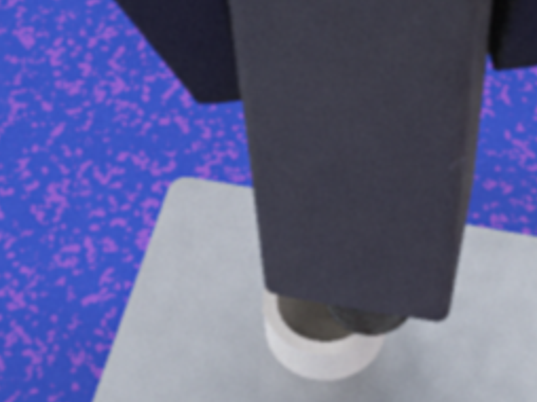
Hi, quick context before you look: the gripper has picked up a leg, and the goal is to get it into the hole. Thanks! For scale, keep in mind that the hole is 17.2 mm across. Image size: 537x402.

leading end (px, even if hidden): (371, 297)
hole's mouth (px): (325, 299)
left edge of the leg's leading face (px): (329, 297)
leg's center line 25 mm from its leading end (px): (371, 217)
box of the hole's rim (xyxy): [276, 258, 373, 342]
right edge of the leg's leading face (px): (413, 298)
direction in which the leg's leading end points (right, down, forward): [0.02, 0.44, 0.90]
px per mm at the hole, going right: 5.7
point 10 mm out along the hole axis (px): (324, 268)
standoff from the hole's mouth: 2.6 mm
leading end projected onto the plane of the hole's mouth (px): (370, 305)
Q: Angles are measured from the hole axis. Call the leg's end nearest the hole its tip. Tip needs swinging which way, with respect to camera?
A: Toward the camera.
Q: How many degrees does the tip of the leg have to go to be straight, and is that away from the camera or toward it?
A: 2°, toward the camera
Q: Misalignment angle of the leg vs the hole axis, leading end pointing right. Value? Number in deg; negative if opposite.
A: +2
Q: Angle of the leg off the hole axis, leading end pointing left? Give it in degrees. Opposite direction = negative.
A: -2
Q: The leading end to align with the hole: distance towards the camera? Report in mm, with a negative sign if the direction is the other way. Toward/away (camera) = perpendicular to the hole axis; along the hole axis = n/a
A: -1.1
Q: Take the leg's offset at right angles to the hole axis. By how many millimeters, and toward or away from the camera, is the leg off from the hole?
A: 1.1 mm toward the camera.
